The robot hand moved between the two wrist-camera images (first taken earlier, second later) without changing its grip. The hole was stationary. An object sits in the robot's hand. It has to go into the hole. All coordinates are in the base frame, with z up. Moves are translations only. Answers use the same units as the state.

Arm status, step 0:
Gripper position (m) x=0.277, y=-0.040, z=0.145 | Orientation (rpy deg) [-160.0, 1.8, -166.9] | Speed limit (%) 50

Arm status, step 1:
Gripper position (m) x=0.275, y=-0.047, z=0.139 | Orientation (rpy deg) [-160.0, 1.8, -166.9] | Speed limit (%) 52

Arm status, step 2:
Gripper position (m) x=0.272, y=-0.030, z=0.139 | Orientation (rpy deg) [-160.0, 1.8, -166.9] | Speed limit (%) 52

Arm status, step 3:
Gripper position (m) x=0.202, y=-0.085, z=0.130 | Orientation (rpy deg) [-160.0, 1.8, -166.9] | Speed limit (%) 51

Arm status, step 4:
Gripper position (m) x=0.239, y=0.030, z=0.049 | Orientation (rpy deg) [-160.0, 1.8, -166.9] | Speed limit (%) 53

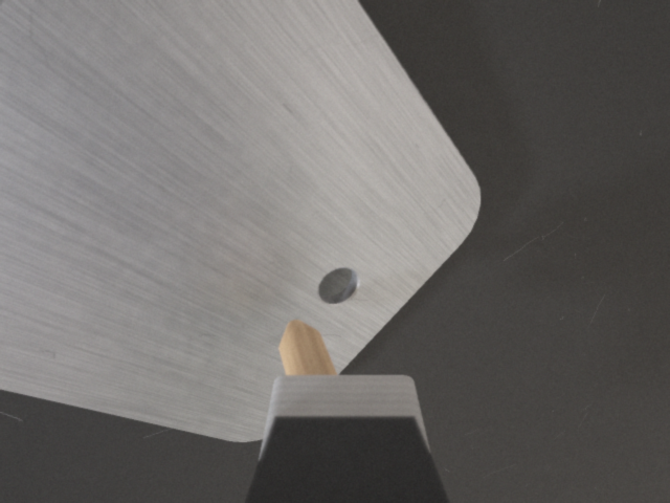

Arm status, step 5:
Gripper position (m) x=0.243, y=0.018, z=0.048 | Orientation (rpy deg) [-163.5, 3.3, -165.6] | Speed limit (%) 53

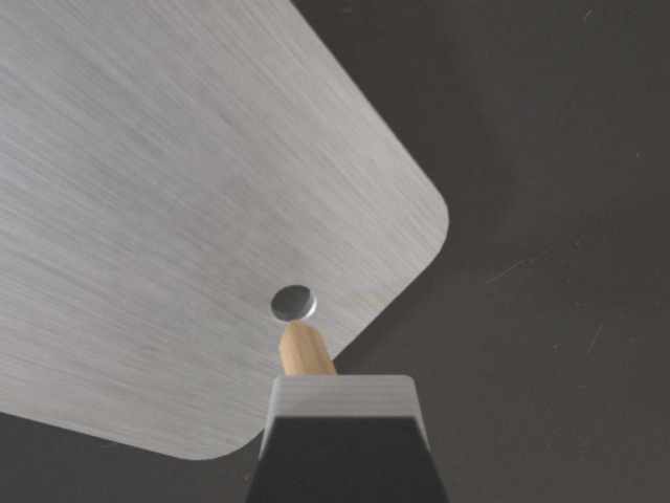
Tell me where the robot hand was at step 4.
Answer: x=0.239, y=0.030, z=0.049
